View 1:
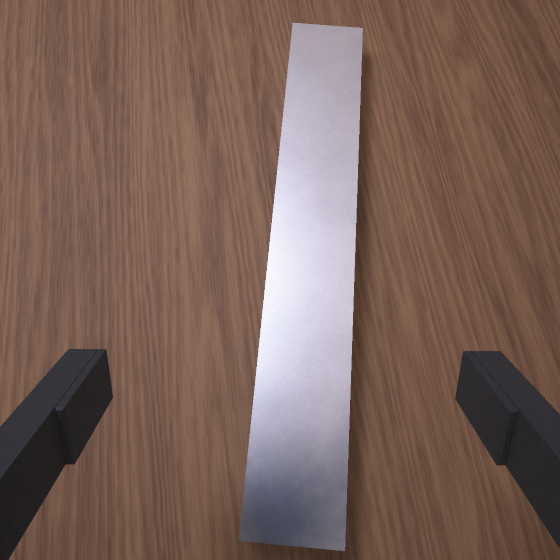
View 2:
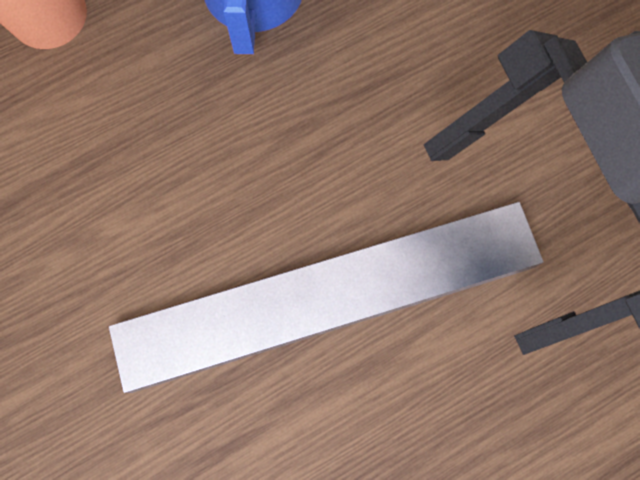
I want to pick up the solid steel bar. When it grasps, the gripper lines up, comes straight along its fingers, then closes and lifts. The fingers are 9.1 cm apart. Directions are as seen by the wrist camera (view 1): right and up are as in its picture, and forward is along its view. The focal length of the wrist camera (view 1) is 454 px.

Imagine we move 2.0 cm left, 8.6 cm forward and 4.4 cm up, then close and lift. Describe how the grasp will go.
A finger hits the solid steel bar on the way in.

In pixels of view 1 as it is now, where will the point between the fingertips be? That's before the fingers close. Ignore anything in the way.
(238, 236)

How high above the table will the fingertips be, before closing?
1.3 cm
